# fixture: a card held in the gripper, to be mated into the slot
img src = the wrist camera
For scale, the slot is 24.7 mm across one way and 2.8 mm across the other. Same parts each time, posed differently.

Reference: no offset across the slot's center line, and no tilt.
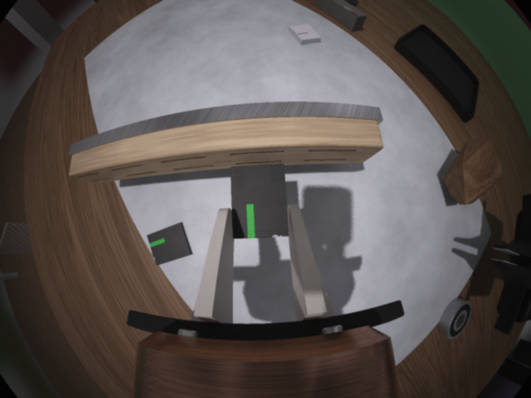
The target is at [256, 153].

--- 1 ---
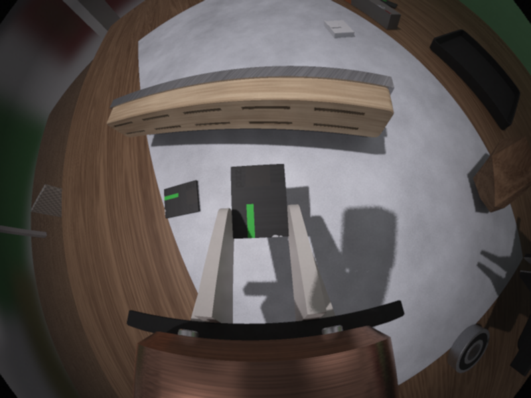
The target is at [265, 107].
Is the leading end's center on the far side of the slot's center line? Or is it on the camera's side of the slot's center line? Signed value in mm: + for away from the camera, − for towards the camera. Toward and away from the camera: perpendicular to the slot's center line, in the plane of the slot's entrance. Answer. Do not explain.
+2
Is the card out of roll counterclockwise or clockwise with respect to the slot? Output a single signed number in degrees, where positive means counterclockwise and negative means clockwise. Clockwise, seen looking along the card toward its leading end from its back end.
-10
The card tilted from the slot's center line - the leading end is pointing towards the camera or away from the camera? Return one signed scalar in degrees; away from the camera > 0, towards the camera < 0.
-1
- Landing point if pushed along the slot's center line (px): [266, 110]
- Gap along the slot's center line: 30 mm

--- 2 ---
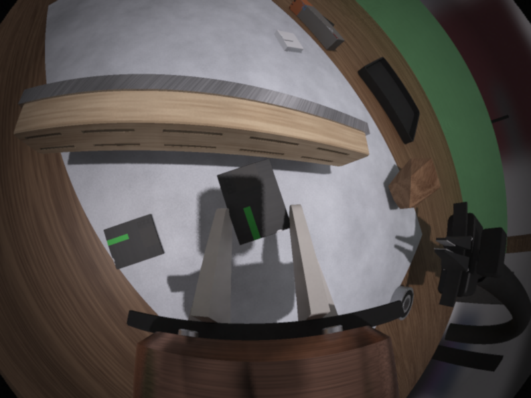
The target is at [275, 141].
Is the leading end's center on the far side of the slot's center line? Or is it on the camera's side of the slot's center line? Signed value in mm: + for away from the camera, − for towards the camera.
+1
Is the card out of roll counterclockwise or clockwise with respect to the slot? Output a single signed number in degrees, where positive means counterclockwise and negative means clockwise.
+20
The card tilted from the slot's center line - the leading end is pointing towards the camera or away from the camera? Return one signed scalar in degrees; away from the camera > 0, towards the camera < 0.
-6
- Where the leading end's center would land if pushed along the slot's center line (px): [242, 143]
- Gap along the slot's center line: 11 mm

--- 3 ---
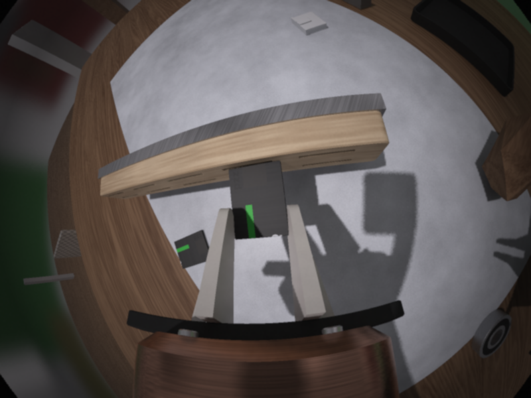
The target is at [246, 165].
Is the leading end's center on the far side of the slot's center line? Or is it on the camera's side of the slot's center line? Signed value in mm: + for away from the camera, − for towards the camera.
-1
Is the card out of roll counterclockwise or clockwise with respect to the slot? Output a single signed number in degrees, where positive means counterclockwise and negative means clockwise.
-2
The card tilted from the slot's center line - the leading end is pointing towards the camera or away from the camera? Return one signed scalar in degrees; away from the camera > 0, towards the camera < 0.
-1
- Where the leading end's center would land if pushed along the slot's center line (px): [253, 164]
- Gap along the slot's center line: 1 mm

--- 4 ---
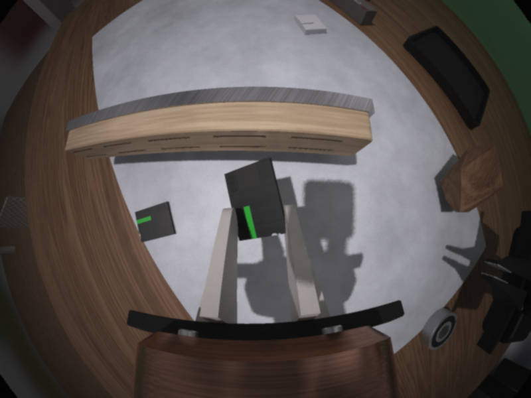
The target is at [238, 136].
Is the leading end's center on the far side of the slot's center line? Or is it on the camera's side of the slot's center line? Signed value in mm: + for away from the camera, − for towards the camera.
0
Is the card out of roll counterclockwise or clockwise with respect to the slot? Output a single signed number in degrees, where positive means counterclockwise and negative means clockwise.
+26
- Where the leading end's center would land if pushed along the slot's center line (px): [248, 137]
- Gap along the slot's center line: 14 mm

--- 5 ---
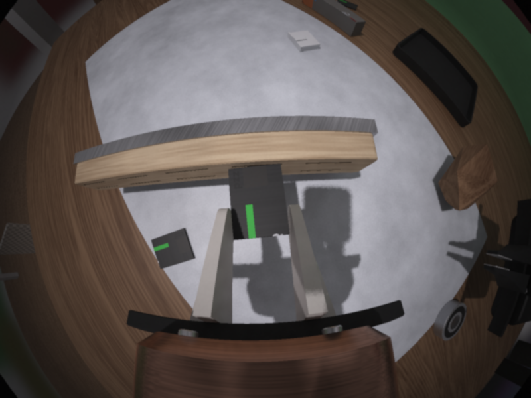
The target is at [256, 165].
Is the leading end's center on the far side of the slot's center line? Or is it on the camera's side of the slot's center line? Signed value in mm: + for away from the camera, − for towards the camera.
-5
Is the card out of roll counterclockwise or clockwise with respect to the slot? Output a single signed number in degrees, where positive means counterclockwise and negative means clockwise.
0
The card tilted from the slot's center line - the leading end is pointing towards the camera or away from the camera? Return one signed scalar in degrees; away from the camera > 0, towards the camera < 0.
+4
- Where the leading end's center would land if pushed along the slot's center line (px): [254, 162]
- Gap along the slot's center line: 2 mm

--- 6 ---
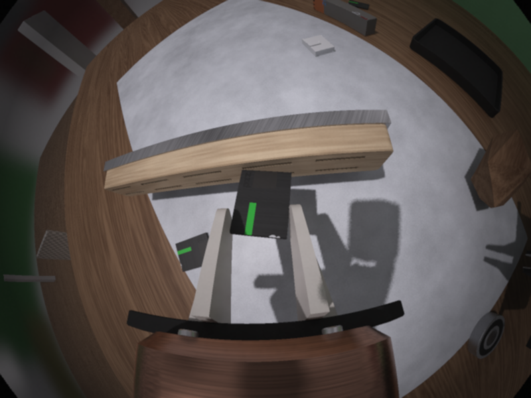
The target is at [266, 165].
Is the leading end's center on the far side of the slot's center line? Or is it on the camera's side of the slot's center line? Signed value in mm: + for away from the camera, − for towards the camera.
0
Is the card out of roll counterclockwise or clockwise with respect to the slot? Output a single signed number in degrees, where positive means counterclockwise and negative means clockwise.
-8
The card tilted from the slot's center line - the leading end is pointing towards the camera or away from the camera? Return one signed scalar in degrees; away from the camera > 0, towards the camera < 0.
+14
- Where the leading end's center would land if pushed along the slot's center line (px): [266, 165]
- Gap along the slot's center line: 3 mm

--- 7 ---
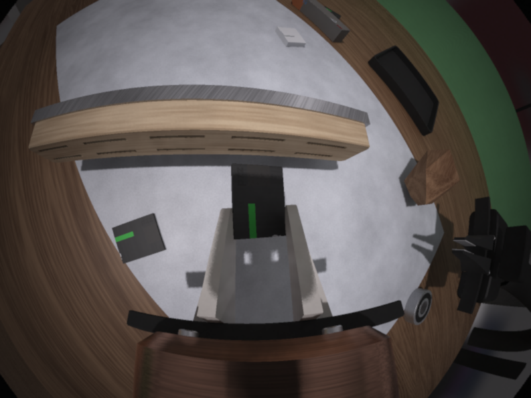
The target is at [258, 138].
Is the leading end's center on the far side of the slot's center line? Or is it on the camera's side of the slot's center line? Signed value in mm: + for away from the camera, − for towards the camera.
+4
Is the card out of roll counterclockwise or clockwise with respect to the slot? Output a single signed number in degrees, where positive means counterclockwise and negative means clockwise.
-7
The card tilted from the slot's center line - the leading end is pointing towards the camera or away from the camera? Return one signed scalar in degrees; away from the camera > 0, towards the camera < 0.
0
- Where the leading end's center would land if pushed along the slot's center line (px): [256, 142]
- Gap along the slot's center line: 11 mm
